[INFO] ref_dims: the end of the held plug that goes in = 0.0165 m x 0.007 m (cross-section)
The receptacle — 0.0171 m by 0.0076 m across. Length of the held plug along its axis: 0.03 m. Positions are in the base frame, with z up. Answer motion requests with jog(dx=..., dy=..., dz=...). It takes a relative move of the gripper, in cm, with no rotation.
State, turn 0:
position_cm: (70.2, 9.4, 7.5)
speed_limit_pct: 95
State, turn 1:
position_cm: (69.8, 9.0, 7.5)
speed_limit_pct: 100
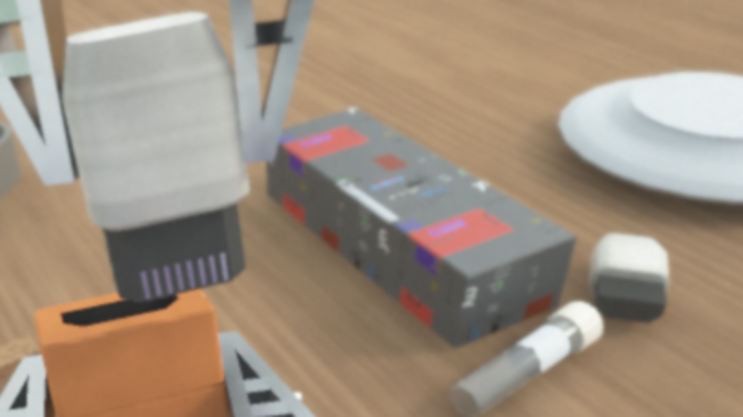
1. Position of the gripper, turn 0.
(70.2, 9.4, 7.5)
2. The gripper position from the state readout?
(69.8, 9.0, 7.5)
